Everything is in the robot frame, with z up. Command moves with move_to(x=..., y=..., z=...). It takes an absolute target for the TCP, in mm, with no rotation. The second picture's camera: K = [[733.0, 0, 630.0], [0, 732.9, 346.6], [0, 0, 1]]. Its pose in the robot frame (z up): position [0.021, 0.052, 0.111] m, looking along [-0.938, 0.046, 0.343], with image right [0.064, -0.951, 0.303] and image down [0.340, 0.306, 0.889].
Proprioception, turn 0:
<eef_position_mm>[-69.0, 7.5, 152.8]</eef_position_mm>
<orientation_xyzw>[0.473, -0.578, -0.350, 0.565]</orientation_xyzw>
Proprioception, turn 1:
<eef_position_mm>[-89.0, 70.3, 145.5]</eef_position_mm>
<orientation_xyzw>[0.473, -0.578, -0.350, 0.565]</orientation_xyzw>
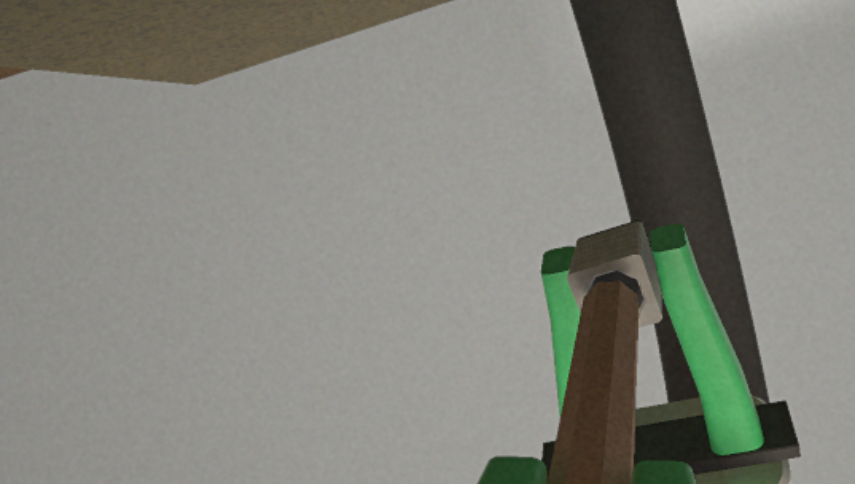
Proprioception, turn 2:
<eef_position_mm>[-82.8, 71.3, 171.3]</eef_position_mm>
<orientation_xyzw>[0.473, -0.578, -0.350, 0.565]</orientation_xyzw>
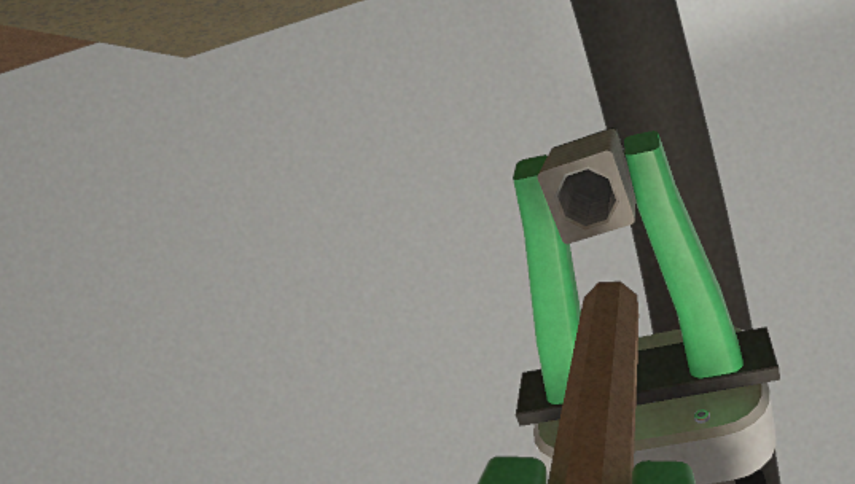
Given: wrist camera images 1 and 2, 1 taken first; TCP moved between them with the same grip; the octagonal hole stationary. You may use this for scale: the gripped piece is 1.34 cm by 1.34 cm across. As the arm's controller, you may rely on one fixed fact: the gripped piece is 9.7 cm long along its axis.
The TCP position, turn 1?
[-89.0, 70.3, 145.5]
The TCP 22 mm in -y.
move_to(x=-82.8, y=49.3, z=171.3)
